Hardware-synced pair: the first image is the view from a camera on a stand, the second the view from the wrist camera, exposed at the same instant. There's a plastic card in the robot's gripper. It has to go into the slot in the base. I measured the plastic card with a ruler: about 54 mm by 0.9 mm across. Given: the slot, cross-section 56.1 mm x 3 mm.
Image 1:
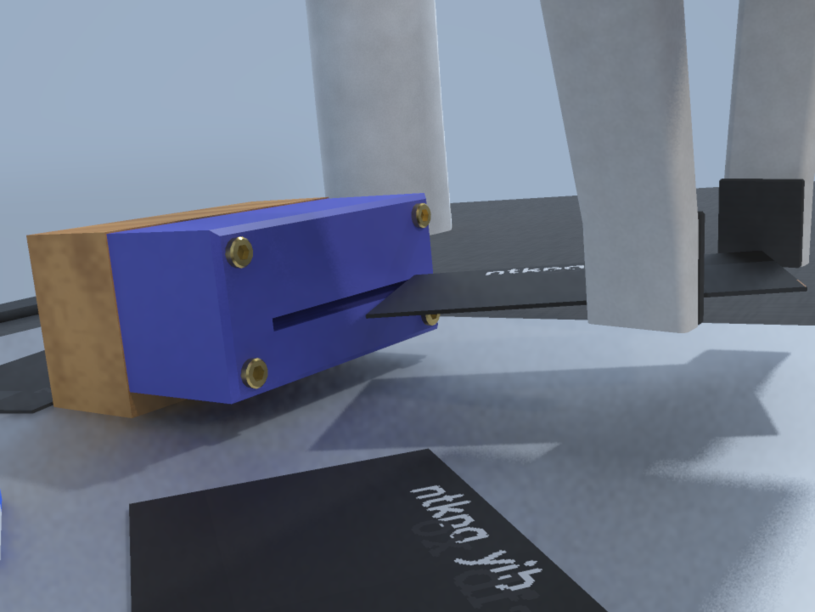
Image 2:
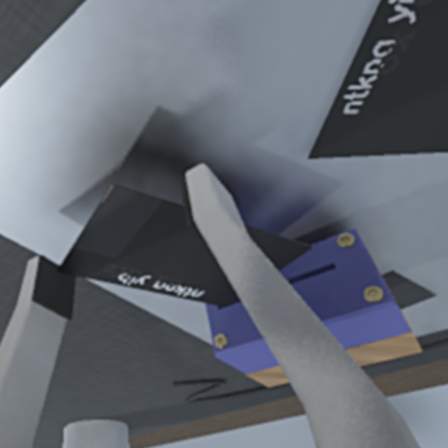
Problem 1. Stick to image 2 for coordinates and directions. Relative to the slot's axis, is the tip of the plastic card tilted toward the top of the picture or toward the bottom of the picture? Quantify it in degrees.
1 degree up
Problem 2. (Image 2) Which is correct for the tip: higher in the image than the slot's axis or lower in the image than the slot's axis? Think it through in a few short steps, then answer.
Tip at (264, 280), slot at (271, 287)
Gap along the axis ≈ 12.9 mm
Pushed straight in, it lands at (275, 291)
Its miss has a component of 4.1 px toward the bottom of the picture
Scale that way ≈ 2.02 px/mm
Offset = 4.1 / 2.02 = 2.0 mm
Final answer: lower
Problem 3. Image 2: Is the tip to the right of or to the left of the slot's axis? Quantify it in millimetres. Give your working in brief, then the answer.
Tip at (264, 280), slot at (271, 287)
Gap along the axis ≈ 12.9 mm
Pushed straight in, it lands at (275, 291)
Its miss has a component of 3.0 px to the right
Scale that way ≈ 2.22 px/mm
Offset = 3.0 / 2.22 = 1.4 mm
Final answer: 1.4 mm right
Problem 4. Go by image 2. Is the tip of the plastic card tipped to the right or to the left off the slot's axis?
right
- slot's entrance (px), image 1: (354, 301)
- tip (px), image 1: (392, 294)
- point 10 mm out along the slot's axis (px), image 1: (386, 302)
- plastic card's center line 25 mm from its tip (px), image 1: (499, 287)
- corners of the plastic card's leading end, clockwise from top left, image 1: (366, 313), (412, 275), (413, 279), (367, 317)
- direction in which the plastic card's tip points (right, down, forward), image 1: [-0.98, 0.06, 0.21]
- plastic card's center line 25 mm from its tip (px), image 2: (218, 268)
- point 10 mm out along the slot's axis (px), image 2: (263, 279)
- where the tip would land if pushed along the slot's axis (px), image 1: (350, 293)
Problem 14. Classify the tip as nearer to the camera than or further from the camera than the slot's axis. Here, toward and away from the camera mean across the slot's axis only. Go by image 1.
nearer
